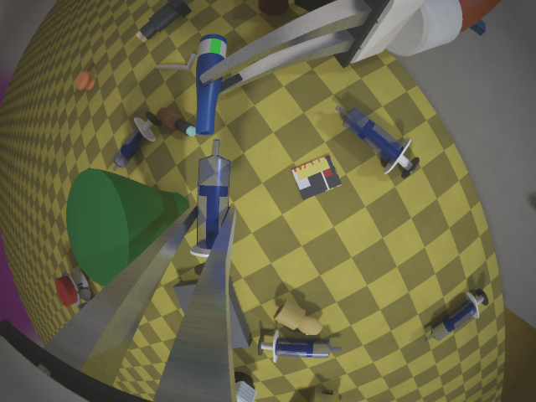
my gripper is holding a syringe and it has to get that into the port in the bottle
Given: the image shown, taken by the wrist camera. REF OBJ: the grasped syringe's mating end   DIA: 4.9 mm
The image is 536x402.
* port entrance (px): [204, 133]
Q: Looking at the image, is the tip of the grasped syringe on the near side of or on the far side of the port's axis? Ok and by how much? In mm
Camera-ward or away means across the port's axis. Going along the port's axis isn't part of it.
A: Can't tell exactly from this view: probably between 5.0 mm to the far side and 15.0 mm to the far side. I'd look again from closer, or from another side.
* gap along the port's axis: 2.4 mm
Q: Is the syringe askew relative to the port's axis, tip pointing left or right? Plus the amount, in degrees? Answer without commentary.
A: 2.1 degrees right
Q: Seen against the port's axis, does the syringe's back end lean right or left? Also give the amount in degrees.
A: 2.1 degrees left
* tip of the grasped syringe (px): [216, 139]
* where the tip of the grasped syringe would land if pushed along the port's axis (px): [216, 136]
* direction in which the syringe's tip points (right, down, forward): [0.05, -1.00, -0.06]
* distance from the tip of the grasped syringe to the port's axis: 9.6 mm
